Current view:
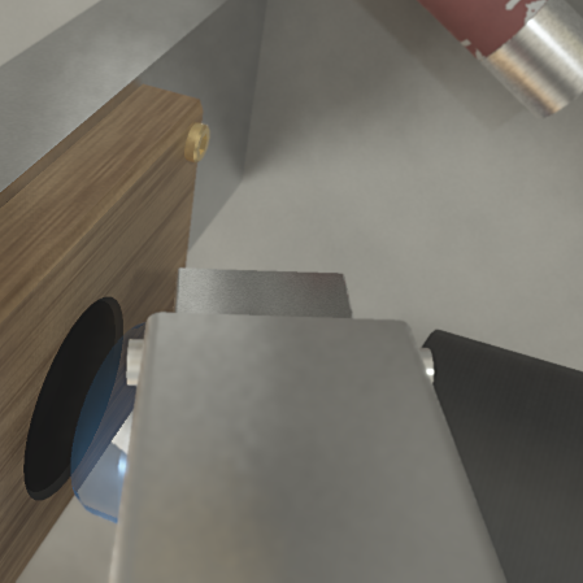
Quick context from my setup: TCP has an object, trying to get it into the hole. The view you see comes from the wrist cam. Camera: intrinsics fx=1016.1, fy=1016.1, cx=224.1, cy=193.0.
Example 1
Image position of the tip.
[121, 412]
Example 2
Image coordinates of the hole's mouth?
[77, 397]
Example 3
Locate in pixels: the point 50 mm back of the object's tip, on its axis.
[441, 528]
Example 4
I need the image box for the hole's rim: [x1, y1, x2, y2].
[27, 302, 120, 493]
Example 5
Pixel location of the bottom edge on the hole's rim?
[40, 494]
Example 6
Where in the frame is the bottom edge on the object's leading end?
[87, 505]
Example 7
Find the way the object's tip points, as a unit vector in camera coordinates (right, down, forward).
[-0.91, -0.24, 0.35]
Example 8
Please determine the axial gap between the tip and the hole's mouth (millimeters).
8 mm
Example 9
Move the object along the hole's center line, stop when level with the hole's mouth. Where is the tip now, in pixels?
[77, 397]
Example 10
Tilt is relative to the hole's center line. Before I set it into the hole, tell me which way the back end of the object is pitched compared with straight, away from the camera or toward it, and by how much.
Toward the camera by 6°
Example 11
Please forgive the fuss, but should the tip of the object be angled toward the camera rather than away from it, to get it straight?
Yes
